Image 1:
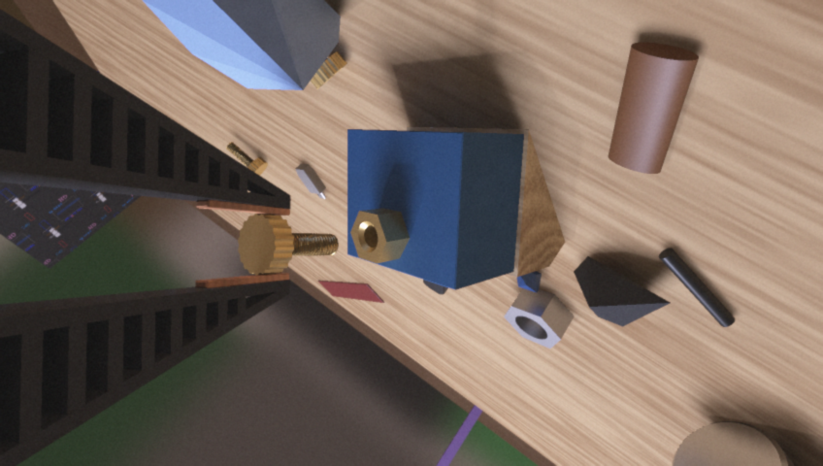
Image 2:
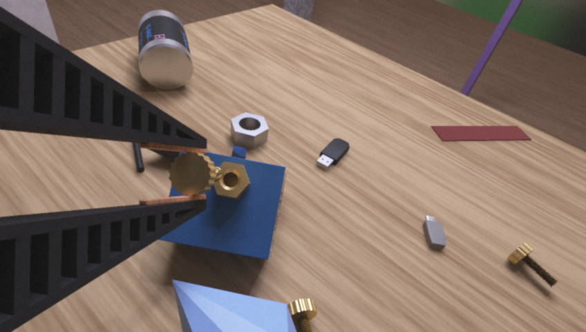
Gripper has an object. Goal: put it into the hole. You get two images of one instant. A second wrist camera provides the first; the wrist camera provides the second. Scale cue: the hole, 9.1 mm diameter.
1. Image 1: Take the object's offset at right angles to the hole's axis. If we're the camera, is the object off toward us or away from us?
toward us
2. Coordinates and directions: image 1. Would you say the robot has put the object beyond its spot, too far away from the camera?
No
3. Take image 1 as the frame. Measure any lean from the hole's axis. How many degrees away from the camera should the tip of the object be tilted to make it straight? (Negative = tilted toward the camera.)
-11°
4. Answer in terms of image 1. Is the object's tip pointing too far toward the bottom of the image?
Yes
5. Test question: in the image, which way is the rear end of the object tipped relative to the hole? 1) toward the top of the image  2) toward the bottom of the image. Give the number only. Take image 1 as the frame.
1
